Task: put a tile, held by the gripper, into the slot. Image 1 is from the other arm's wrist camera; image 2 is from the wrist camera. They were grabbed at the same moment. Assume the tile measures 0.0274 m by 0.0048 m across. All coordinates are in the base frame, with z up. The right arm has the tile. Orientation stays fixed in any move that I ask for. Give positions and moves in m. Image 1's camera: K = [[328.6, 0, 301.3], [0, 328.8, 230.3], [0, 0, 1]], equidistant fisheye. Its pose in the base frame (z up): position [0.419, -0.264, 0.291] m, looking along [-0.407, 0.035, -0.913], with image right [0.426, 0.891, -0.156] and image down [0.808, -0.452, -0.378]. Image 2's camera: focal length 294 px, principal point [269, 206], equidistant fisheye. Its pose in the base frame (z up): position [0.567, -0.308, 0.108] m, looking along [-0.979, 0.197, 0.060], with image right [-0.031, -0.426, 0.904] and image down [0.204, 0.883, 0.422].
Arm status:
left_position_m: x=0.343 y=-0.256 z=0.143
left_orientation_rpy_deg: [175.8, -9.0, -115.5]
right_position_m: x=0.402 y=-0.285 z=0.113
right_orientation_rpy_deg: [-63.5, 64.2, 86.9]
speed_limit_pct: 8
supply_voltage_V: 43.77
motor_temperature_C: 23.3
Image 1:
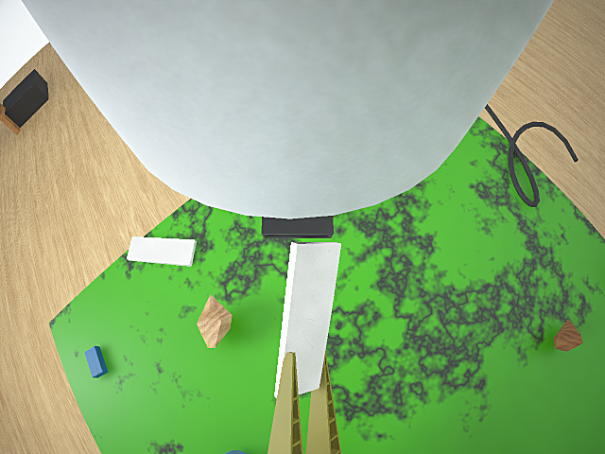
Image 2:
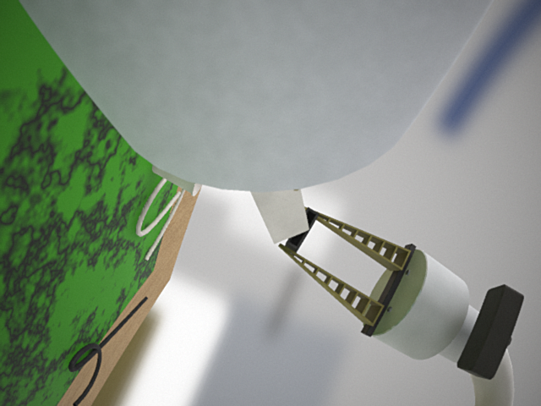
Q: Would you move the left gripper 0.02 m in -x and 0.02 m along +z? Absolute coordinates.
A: x=0.323 y=-0.256 z=0.163
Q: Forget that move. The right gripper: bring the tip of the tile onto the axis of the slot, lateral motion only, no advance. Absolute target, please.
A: x=0.399 y=-0.293 z=0.119
